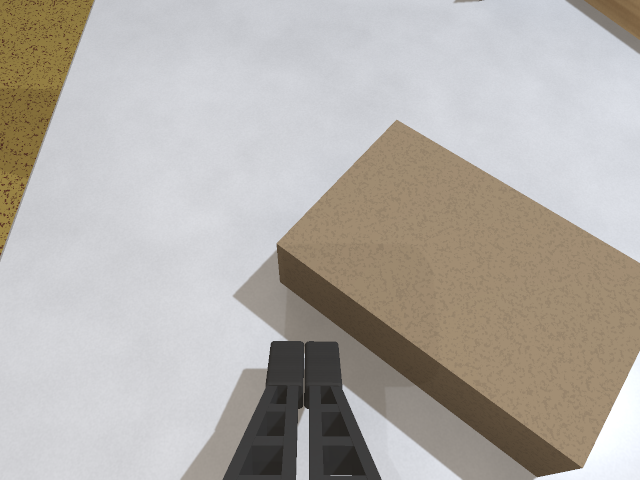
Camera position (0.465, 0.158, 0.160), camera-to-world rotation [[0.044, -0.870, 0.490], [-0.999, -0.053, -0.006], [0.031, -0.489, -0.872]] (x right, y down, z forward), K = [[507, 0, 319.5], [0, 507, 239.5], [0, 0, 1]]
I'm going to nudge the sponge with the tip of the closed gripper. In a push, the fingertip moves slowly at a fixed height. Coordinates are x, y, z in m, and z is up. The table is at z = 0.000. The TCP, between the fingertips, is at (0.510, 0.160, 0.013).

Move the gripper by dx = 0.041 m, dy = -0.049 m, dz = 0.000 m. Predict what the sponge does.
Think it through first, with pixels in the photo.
The push goes from (304, 352) to (458, 241).
In the photo, it goes mostly right.
The center of mass is at (460, 282).
The push's line passes above the center of mass.
Pushing right, above the center of mass, turns it clockwise.
Answer: It slides, and turns clockwise by about 20° (seen from above).

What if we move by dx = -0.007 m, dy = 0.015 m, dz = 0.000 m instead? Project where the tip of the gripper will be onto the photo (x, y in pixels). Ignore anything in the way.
(250, 372)

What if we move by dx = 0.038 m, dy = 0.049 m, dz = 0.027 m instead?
(142, 186)

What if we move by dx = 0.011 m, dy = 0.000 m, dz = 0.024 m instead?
(307, 283)
